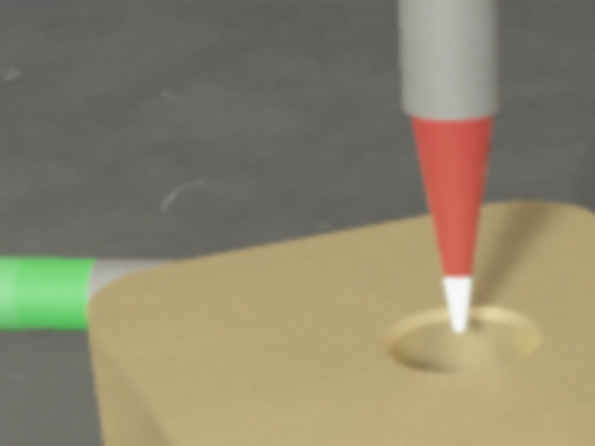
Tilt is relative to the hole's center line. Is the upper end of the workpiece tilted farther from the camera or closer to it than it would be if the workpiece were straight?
farther

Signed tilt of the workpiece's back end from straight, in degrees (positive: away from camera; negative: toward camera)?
+4°

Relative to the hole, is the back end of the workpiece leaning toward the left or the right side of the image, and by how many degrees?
Toward the right side, 2 degrees
